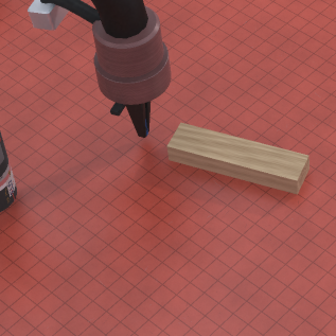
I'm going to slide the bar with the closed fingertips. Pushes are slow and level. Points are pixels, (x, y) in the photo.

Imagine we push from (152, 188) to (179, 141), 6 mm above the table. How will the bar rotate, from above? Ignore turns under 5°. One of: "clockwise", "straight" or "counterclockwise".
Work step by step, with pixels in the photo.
In the photo, it goes mostly up.
The center of mass is at (238, 157).
The push's line passes left of the center of mass.
Pushing up, left of the center of mass, turns it clockwise.
Answer: clockwise
